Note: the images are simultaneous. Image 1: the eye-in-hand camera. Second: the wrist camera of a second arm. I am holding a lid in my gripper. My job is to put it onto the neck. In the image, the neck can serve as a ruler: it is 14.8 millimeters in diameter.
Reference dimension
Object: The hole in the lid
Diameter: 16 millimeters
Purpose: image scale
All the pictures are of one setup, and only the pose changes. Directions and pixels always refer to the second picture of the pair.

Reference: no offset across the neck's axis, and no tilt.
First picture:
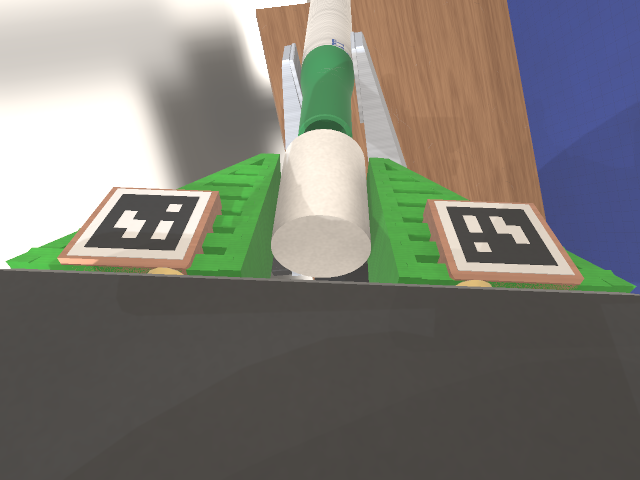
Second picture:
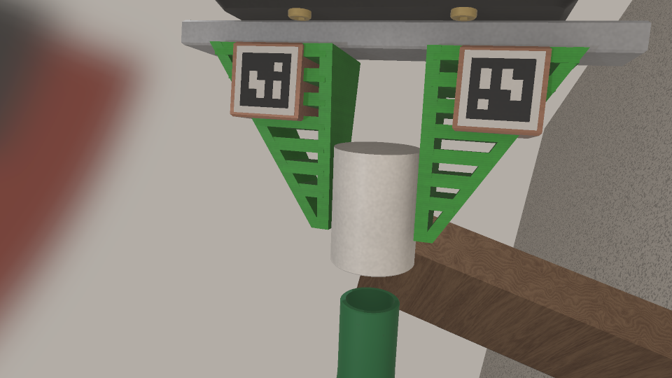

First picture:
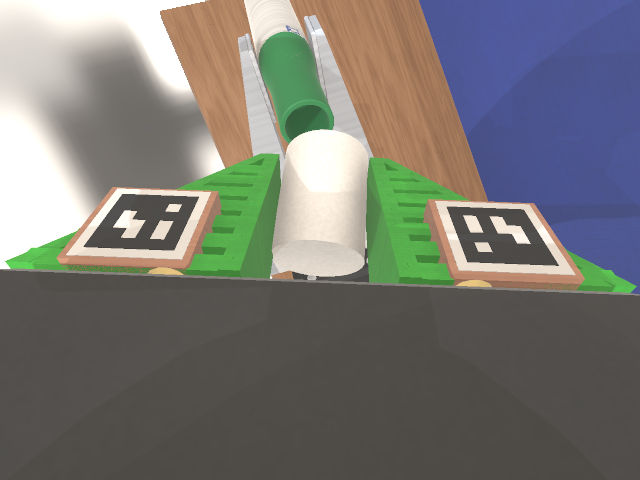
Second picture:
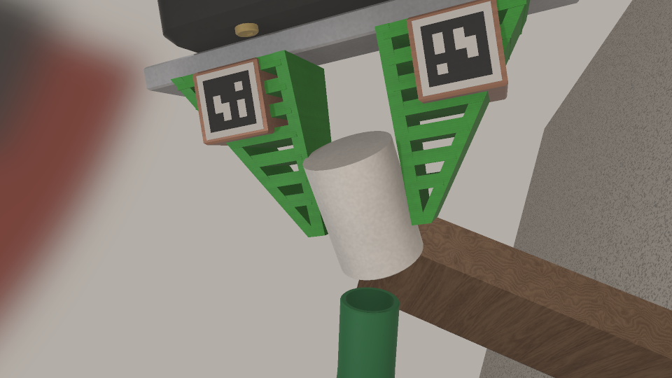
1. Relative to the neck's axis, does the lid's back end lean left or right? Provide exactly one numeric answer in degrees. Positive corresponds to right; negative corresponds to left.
-18.9
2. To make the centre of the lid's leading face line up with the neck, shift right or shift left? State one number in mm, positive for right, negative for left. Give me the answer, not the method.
-2.2
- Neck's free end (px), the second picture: (369, 299)
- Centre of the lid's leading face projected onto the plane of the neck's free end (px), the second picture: (378, 303)
